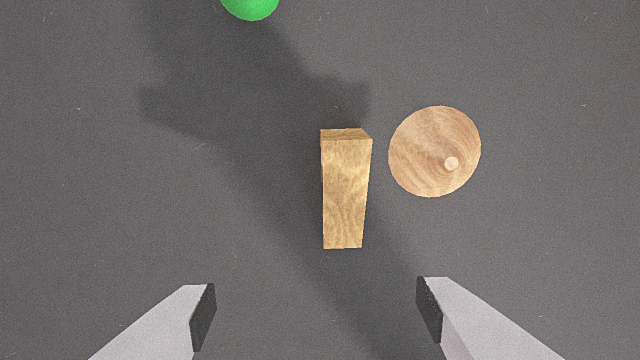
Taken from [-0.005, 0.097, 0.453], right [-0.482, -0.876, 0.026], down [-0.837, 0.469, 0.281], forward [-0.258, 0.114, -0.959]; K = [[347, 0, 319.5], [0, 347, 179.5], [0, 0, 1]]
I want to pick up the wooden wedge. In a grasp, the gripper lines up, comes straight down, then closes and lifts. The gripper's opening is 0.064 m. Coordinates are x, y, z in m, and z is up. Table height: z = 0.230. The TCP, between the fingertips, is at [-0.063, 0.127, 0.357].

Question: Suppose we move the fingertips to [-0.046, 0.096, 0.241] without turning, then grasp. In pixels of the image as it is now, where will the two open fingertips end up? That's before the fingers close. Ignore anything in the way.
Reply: [292, 139] and [395, 137]

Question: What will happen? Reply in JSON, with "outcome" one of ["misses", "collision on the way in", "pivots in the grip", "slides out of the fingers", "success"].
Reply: {"outcome": "success"}

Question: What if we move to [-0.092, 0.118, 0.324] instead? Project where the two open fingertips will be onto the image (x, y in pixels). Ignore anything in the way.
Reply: [292, 289] and [440, 284]

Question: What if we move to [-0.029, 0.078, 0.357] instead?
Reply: [297, 125] and [525, 119]
